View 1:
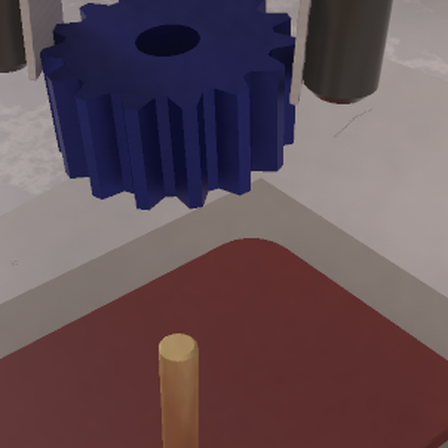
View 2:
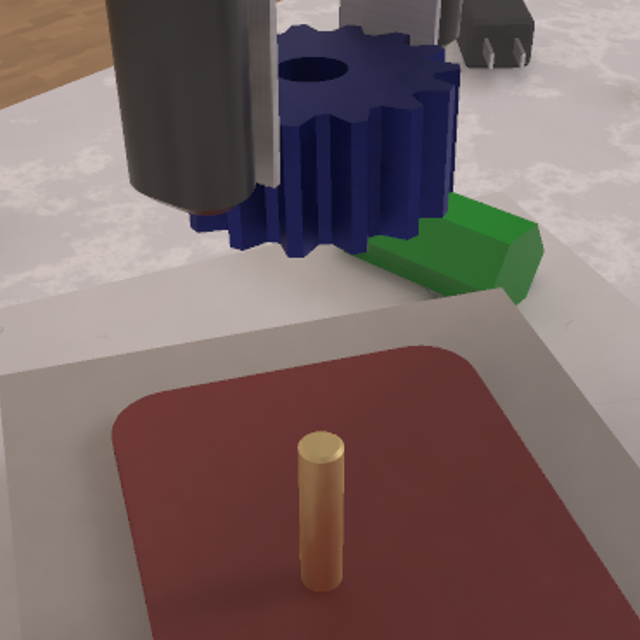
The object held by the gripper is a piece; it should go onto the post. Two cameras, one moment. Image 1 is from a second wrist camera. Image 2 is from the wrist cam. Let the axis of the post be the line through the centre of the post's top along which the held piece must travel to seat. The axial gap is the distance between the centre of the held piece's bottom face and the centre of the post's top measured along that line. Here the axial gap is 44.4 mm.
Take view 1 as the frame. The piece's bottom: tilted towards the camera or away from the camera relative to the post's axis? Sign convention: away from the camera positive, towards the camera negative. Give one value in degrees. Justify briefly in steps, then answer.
If it were straight, the piece would be seen about 59° from end-on
It's seen about 57° from end-on
Its top leans 59 - 57 = 2° towards the camera, so its bottom points away from the camera
Answer: 2
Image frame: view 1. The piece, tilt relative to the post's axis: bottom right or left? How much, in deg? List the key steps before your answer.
Bottom at (175, 137)
10 mm back along its center line: (170, 77)
If it were straight, that would be at (174, 75)
The difference has a component of 3.8 px left
At about 6.97 px/mm, that's 3.8 / 6.97 = 0.5 mm
Its top leans asin(0.5 / 10) = 3° that way, so its bottom points right
Answer: right, 3°
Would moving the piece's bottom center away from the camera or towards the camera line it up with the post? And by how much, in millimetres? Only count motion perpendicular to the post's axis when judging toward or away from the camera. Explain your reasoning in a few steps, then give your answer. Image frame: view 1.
View 1: bottom at (175, 137), post at (178, 344)
View 2: bottom at (314, 191), post at (321, 444)
Let g be the gap along the axis, d the offset away from view 1's camera, and s the offset to the right in view 1
s ≈ 0.5 mm
In view 1 it looks 31.3 mm out along the axis: 0.72 g + 0.7 d = 31.3
In view 2 it looks 32.6 mm out along the axis: 0.74 g - 0.24 d - 0.63 s = 32.6
Solving: g = 44.2 mm, d = -0.8 mm
Answer: away, 0.8 mm
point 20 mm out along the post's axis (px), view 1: (175, 260)
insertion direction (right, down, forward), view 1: [0.02, 0.72, 0.69]
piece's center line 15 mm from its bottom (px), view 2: (311, 75)
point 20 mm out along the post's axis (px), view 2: (320, 342)
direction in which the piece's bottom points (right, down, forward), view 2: [0.03, 0.79, 0.61]
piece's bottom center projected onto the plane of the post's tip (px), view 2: (316, 444)
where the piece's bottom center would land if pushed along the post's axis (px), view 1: (180, 347)
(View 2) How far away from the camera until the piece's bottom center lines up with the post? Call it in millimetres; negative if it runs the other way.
0.2
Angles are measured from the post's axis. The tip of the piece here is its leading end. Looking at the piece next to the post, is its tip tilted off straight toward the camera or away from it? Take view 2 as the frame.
Its tip is tilted off toward the camera.
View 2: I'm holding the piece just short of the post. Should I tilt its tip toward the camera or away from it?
Away from the camera.
